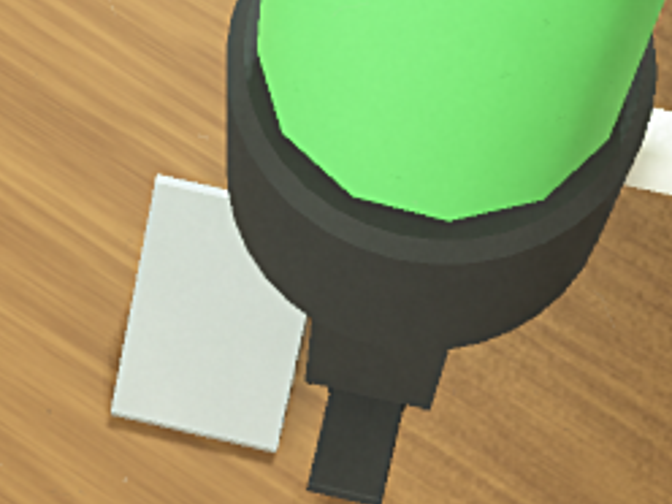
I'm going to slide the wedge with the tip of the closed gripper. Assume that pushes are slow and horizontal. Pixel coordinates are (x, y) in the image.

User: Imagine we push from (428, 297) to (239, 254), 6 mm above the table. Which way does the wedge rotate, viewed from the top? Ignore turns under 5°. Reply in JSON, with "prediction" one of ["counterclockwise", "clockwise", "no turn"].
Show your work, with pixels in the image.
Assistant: In the image, it goes mostly left.
The center of mass is at (224, 296). Projected to the push's height, it's at (224, 303).
The push's line passes above the center of mass.
Pushing left, above the center of mass, turns it counterclockwise.
Answer: {"prediction": "counterclockwise"}
